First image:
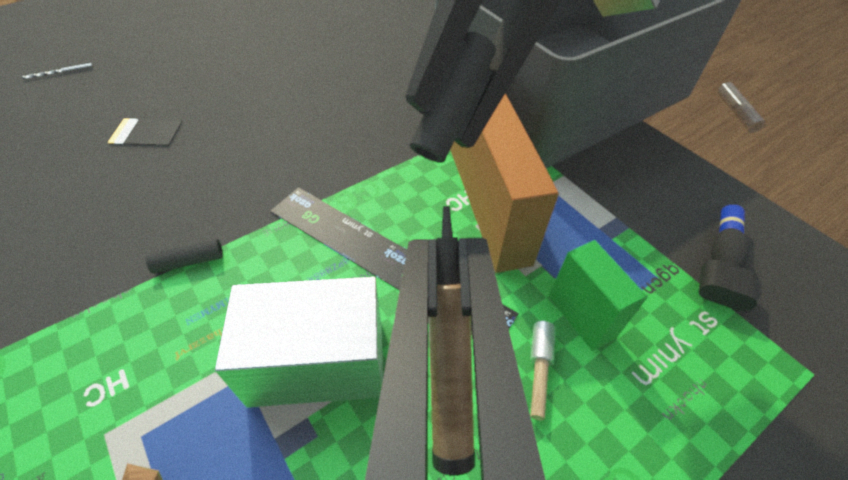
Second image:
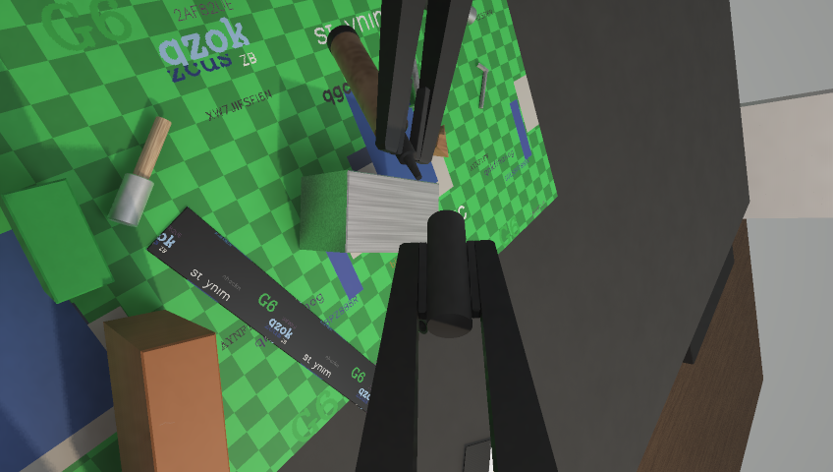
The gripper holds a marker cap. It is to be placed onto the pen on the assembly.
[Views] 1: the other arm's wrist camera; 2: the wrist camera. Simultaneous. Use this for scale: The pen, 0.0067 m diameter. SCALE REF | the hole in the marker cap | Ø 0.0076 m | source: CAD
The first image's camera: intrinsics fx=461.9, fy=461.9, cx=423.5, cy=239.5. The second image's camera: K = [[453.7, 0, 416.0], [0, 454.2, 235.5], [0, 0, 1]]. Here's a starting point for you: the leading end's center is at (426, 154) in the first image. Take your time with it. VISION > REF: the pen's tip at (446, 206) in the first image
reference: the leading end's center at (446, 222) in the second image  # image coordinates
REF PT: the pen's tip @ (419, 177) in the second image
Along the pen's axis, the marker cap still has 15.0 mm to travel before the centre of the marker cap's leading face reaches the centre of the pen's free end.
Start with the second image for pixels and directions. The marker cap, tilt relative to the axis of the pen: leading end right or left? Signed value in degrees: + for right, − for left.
19
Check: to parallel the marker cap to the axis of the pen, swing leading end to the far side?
No
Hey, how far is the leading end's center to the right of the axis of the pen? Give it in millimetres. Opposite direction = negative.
0.5
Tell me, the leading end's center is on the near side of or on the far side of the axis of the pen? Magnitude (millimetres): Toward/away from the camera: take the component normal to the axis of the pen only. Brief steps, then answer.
The second image: leading end at (446, 222), pen at (419, 177)
The first image: leading end at (426, 154), pen at (446, 206)
Let g be the gap along the axis, d the offset away from the second image's camera, and s the offset to the right in the second image
s ≈ 0.5 mm
In the second image it looks 15.6 mm out along the axis: 0.82 g + 0.57 d = 15.6
In the first image it looks -5.1 mm across the axis (right is positive): -0.88 d - 0.47 s = -5.1
Solving: g = 15.2 mm, d = 5.5 mm
Answer: 5.5 mm to the far side
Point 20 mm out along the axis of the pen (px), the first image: (444, 134)
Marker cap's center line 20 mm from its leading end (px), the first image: (455, 92)
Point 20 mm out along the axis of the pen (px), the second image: (447, 228)
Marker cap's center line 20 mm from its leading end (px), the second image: (447, 275)
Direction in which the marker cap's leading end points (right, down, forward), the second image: [0.02, -0.73, 0.69]
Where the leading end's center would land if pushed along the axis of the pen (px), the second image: (425, 186)
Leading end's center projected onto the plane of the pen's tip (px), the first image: (428, 207)
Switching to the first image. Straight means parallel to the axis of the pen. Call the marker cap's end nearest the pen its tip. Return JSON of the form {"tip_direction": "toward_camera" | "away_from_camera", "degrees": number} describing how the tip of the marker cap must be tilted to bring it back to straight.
{"tip_direction": "away_from_camera", "degrees": 8}
